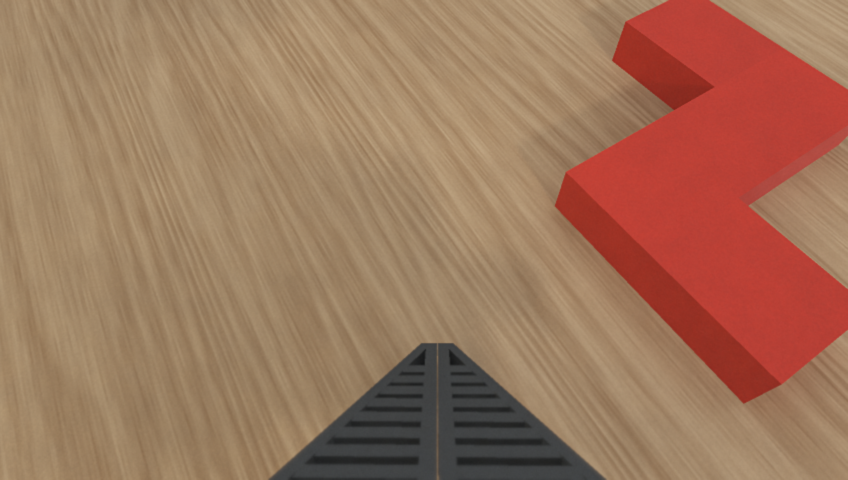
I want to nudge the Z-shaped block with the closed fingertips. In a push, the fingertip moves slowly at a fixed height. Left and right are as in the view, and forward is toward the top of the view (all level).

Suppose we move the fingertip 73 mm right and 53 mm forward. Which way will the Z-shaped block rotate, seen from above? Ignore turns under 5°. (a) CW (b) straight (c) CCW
b

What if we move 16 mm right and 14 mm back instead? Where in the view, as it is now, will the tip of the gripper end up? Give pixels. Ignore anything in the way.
[515, 417]

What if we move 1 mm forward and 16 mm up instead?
[437, 322]
